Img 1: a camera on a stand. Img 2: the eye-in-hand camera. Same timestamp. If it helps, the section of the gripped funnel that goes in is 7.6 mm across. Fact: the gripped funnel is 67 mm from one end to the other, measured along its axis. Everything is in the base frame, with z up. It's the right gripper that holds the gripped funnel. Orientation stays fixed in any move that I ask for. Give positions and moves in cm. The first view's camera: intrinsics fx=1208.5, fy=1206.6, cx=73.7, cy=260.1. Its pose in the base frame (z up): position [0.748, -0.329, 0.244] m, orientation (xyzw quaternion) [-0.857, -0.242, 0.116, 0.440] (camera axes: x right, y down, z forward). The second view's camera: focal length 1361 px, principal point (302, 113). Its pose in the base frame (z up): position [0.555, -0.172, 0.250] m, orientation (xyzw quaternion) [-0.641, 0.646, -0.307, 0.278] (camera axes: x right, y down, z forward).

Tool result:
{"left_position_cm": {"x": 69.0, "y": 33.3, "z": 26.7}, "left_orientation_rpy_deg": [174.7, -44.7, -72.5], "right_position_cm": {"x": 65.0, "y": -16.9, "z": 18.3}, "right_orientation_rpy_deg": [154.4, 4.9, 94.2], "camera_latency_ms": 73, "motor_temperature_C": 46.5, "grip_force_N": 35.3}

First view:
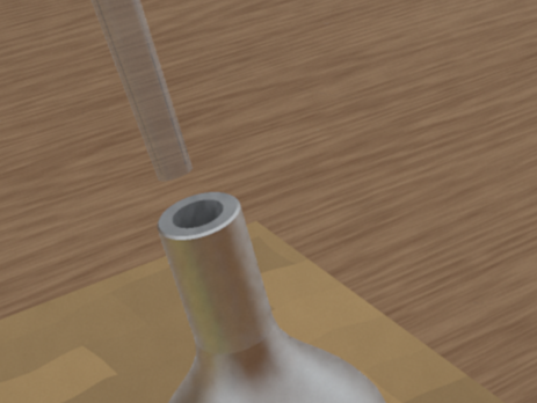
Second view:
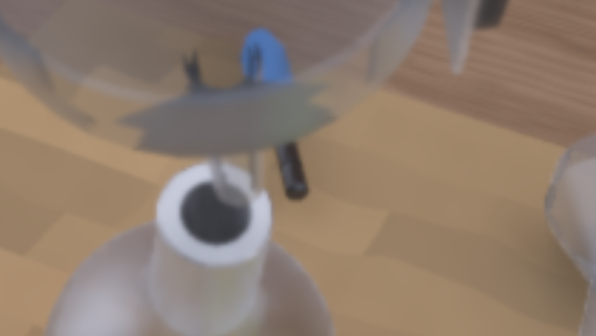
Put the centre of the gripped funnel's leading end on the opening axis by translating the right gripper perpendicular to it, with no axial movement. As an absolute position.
{"x": 65.0, "y": -16.7, "z": 18.3}
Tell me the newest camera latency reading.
73 ms
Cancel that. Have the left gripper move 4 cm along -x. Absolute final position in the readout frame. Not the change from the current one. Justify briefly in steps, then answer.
Now at {"x": 69.0, "y": 33.3, "z": 26.7}
Move by {"x": -4.0, "y": 0.0, "z": 0.0}
x: 69.0 - 4.0 = 65.0
y: 33.3 + 0.0 = 33.3
z: 26.7 + 0.0 = 26.7
Answer: {"x": 65.0, "y": 33.3, "z": 26.7}
